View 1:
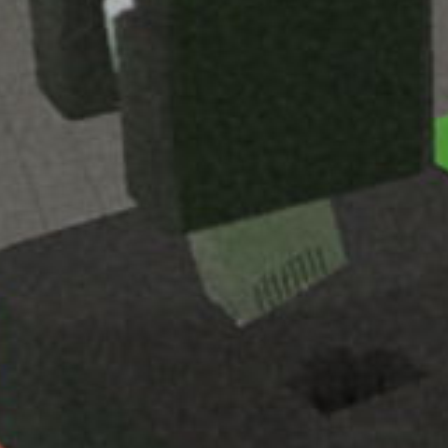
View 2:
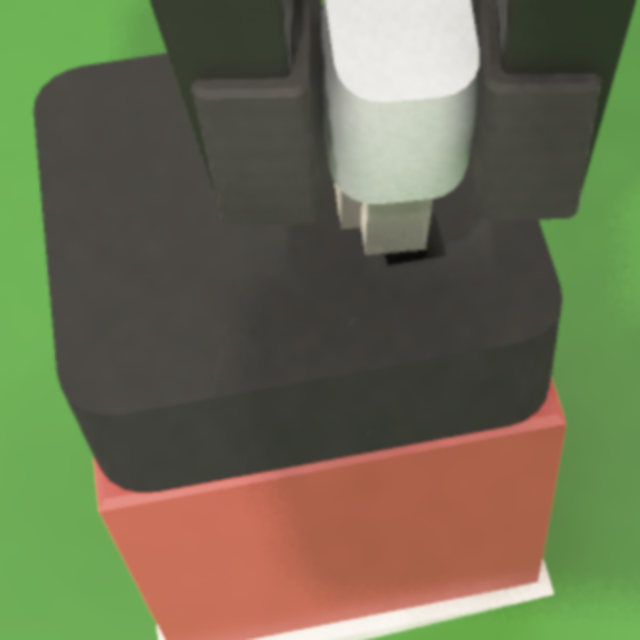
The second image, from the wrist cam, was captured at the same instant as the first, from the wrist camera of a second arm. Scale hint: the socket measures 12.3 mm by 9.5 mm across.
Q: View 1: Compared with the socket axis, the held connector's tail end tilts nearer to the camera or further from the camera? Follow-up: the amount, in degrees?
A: nearer, 10 deg
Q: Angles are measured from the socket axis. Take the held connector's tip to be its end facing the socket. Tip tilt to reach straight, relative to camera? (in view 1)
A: 10° toward the camera.
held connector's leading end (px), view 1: [276, 280]
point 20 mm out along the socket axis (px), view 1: [358, 190]
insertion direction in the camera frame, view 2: [0.00, 0.47, 0.88]
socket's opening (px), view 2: [406, 222]
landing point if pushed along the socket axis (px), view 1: [276, 386]
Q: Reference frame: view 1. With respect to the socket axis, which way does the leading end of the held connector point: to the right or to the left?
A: right
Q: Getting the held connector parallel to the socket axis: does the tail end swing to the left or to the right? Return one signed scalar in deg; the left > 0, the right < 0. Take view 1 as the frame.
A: -13
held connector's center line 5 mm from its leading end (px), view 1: [264, 238]
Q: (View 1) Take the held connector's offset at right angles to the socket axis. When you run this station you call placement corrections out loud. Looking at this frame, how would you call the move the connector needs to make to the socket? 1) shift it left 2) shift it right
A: 2
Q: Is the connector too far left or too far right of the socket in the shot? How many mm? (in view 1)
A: Left, 7.5 mm
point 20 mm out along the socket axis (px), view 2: [402, 94]
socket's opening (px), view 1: [355, 379]
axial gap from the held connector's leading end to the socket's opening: 11.3 mm
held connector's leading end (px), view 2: [388, 204]
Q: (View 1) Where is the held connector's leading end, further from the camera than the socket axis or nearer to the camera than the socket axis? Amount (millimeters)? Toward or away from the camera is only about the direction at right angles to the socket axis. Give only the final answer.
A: nearer, 1.3 mm
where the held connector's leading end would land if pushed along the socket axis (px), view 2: [391, 270]
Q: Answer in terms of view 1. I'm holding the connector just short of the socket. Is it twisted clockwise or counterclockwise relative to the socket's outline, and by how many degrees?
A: Clockwise, 4 degrees.
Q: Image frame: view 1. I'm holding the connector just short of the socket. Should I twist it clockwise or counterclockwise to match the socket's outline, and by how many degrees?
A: Counterclockwise, 4 degrees.
